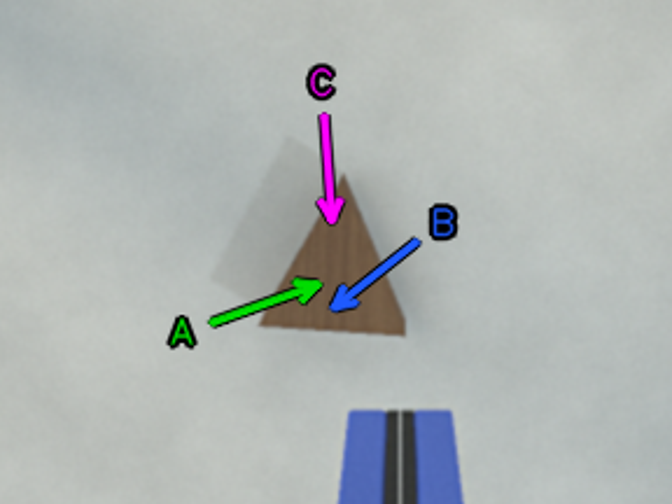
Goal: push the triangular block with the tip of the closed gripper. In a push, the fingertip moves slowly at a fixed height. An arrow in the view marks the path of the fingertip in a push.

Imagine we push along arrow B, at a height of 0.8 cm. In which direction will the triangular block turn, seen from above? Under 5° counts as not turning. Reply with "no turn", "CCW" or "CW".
CW

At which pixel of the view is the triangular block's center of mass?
[336, 276]
